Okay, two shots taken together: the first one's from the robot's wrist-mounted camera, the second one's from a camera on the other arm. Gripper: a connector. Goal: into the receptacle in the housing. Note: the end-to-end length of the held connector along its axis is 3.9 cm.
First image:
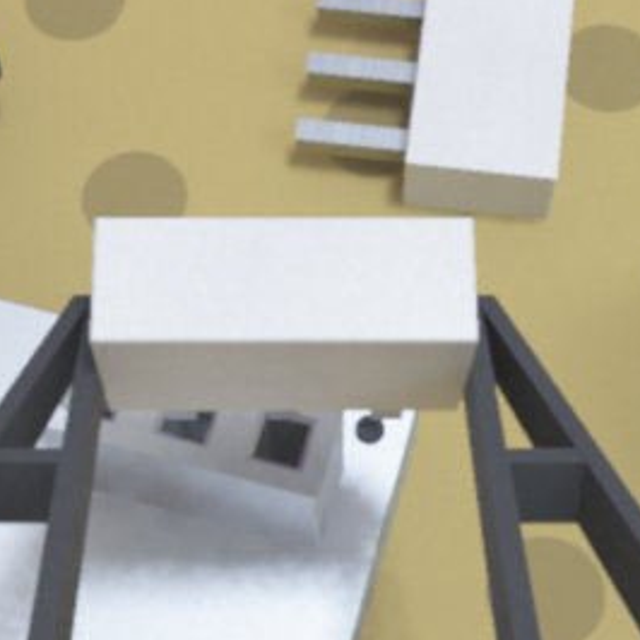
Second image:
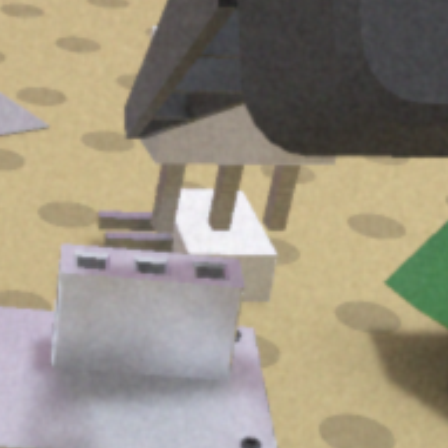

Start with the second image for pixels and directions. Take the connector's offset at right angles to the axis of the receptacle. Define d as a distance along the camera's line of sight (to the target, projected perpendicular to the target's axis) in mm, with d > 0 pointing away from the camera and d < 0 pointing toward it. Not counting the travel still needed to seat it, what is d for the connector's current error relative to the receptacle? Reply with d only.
2.4
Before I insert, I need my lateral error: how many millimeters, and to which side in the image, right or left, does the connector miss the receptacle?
12.1 mm, right
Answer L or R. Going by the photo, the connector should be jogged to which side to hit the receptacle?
L
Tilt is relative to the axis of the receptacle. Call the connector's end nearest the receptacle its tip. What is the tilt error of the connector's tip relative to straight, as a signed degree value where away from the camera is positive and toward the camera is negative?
+2°
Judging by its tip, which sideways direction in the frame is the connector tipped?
Left
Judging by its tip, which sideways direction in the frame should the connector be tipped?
Right
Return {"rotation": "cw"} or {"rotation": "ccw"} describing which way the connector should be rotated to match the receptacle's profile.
{"rotation": "cw"}
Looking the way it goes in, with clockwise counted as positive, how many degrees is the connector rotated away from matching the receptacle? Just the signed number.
-16
